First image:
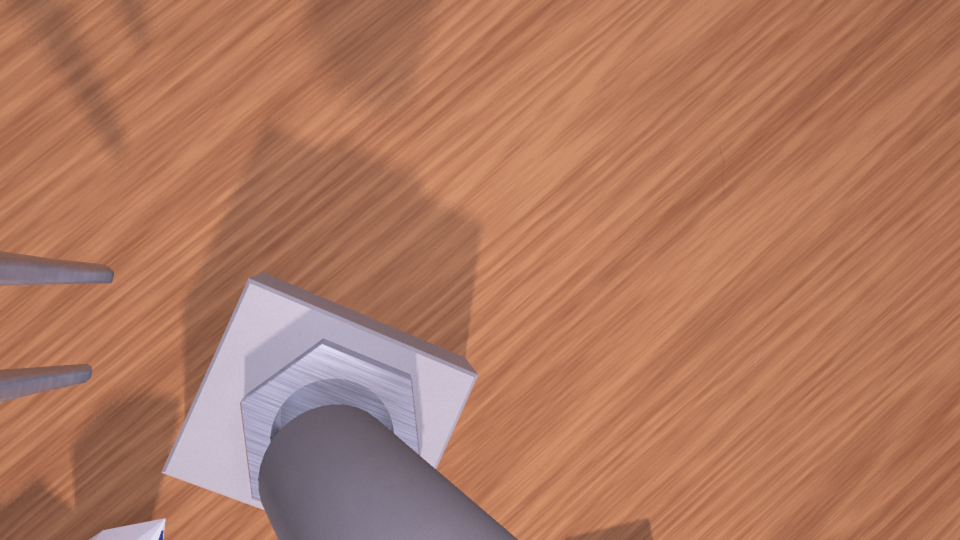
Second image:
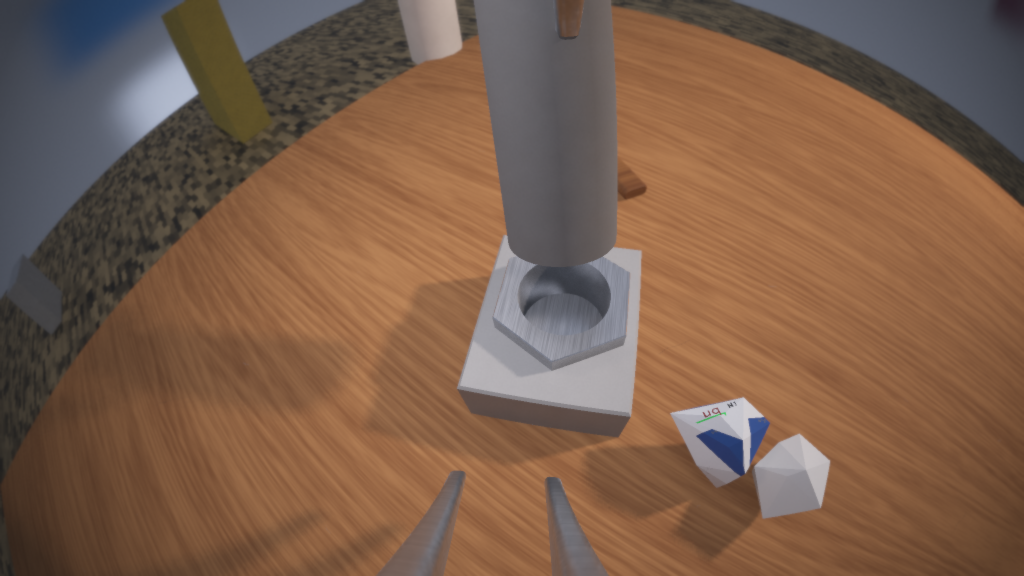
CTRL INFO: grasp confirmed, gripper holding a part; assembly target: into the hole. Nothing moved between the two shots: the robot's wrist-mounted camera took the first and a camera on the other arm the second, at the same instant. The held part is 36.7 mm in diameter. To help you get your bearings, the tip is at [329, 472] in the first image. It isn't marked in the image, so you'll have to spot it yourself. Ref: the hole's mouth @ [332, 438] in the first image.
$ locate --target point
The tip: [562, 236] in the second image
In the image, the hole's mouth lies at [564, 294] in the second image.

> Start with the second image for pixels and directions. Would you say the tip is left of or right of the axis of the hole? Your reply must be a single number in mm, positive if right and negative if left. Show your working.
Tip at [562, 236], hole at [564, 294]
Gap along the axis ≈ 33.9 mm
Pushed straight in, it lands at [561, 293]
Its miss has a component of 2.8 px left
Scale that way ≈ 2.48 px/mm
Offset = 2.8 / 2.48 = 1.1 mm
Final answer: -1.1

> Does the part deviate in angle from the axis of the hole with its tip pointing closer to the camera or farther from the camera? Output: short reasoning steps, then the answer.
If it were straight, the part would be seen about 43° from end-on
It's seen about 60° from end-on
Its rear end leans 60 - 43 = 17° farther from the camera, so its tip points closer to the camera
Final answer: Closer

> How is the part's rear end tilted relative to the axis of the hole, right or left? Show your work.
Tip at [562, 236]
50 mm back along its center line: [551, 87]
If it were straight, that would be at [561, 104]
The difference has a component of 10.9 px left
At about 3.72 px/mm, that's 10.9 / 3.72 = 2.9 mm
Its rear end leans asin(2.9 / 50) = 3° that way, so its tip points right
Final answer: Left

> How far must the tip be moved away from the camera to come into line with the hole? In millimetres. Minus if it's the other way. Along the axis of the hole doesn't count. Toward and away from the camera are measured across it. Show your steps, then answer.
The second image: tip at [562, 236], hole at [564, 294]
The first image: tip at [329, 472], hole at [332, 438]
Let g be the gap along the axis, d the offset away from the second image's camera, and s the offset to the right in the second image
s ≈ -1.1 mm
In the second image it looks 19.4 mm out along the axis: 0.57 g + 0.82 d + 0.01 s = 19.4
In the first image it looks 0.5 mm across the axis (right is positive): 0.99 d - 0.14 s = 0.5
Solving: g = 33.6 mm, d = 0.3 mm
Final answer: -0.3

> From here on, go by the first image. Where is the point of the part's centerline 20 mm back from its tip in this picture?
[351, 500]

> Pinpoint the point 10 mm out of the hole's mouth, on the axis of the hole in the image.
[331, 448]

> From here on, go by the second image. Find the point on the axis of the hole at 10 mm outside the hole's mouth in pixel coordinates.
[564, 279]

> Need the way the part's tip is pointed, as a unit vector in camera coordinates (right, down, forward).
[0.12, 0.79, 0.60]

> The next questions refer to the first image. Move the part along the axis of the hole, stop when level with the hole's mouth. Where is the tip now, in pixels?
[335, 435]
